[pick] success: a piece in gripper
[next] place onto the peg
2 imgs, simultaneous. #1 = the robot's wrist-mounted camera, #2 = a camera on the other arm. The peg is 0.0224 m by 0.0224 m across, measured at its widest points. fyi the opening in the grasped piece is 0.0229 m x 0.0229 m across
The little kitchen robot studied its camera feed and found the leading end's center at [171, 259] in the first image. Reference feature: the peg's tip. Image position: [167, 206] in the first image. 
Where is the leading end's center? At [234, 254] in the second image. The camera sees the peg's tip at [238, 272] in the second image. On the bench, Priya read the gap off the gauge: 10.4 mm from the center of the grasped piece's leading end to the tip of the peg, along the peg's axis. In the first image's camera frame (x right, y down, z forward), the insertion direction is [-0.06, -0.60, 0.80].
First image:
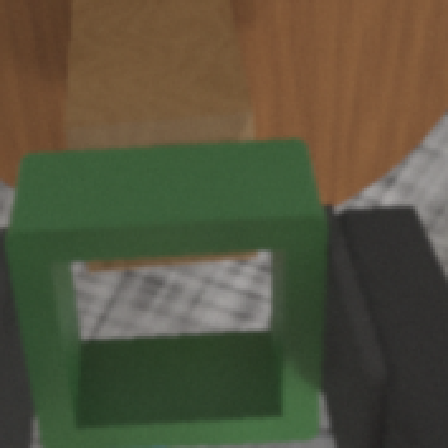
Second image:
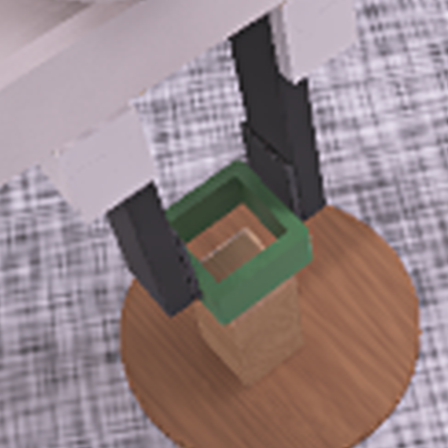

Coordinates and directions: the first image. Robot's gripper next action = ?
It's lined up and straight, so guide it straight on.
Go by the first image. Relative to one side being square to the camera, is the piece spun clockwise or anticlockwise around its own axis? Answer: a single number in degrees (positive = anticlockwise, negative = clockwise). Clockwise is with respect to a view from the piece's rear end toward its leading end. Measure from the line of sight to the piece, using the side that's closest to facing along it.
+2
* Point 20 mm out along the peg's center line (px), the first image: [175, 317]
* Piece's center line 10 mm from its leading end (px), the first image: [172, 316]
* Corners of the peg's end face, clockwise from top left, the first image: [83, 150], [238, 136], [243, 257], [101, 270]
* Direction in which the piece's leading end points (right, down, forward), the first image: [-0.03, -0.57, 0.82]
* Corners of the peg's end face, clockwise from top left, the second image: [192, 270], [243, 231], [285, 275], [233, 315]
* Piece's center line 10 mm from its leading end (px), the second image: [229, 236]
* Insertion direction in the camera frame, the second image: [0.02, 0.57, 0.82]
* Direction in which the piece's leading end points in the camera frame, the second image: [0.06, 0.58, 0.81]
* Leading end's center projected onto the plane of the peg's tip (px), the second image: [238, 272]
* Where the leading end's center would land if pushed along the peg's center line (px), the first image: [167, 205]
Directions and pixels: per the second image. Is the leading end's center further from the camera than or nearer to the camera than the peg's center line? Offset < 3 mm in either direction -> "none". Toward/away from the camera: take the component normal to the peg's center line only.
none
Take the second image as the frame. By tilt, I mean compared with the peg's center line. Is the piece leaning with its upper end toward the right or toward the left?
Its upper end is leaning toward the left.
